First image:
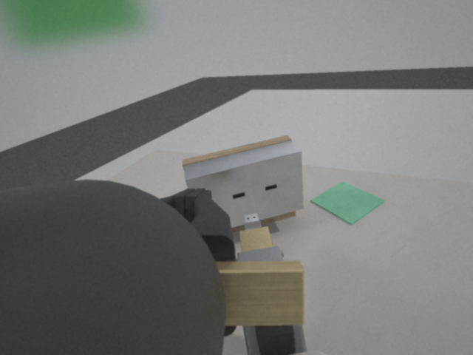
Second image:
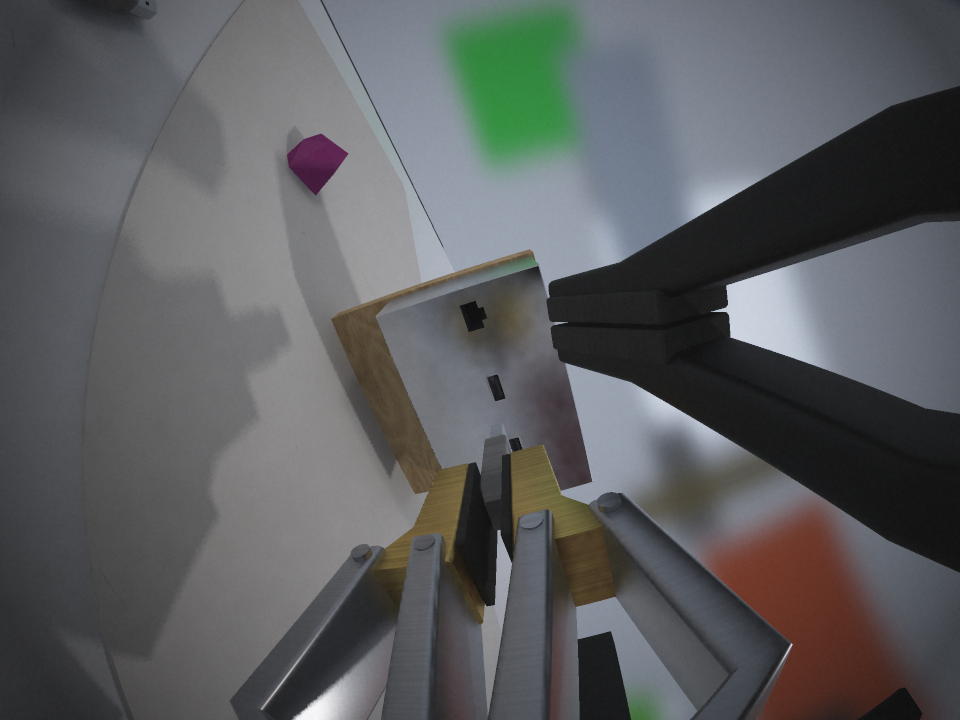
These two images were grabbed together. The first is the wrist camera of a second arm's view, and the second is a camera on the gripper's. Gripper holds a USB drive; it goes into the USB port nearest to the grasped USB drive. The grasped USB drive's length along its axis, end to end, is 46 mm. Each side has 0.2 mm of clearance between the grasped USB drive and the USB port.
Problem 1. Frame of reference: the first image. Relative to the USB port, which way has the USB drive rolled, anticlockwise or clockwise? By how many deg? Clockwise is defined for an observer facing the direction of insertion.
0°
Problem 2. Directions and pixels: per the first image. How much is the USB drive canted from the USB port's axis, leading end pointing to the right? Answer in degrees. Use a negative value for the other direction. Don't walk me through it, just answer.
+8
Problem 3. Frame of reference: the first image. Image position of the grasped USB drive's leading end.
(250, 215)
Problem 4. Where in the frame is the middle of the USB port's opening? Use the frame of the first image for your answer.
(238, 195)
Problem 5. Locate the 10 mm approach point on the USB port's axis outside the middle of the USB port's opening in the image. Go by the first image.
(241, 201)
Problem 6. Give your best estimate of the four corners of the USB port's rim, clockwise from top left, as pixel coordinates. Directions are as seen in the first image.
(232, 195), (244, 192), (245, 195), (233, 199)
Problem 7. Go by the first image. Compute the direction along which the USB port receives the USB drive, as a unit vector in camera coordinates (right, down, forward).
[-0.20, -0.48, 0.86]
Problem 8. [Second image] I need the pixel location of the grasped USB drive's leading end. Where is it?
(501, 438)
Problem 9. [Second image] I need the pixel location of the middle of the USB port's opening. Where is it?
(496, 388)
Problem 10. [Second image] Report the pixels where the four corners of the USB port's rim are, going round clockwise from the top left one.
(486, 377), (497, 374), (505, 398), (495, 401)
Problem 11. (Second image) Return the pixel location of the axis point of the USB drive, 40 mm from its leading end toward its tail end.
(499, 501)
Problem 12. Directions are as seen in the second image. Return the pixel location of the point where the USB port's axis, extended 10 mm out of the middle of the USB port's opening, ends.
(496, 398)
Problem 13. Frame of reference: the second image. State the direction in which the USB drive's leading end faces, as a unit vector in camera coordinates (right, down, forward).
[0.05, -0.24, 0.97]
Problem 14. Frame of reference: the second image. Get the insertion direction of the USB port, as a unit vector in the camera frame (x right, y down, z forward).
[0.00, -0.36, 0.93]
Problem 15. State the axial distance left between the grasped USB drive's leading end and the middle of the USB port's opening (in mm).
35 mm
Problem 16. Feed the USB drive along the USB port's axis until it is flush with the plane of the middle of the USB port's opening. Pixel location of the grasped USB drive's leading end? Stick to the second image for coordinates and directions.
(498, 395)
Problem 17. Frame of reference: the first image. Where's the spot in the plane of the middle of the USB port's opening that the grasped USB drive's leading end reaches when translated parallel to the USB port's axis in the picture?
(242, 194)
